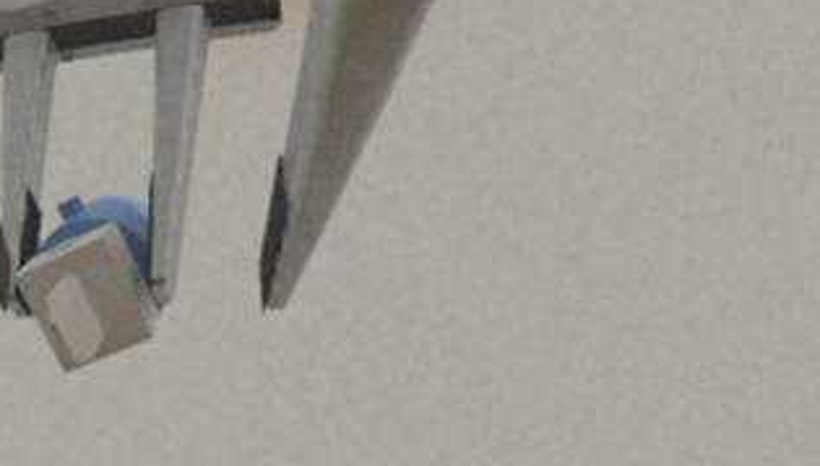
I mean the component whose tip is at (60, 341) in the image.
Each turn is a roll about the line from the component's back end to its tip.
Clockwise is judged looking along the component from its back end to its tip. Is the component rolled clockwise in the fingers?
yes

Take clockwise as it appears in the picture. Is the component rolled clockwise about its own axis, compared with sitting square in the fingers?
no

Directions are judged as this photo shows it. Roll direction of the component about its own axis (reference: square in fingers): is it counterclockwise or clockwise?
counterclockwise
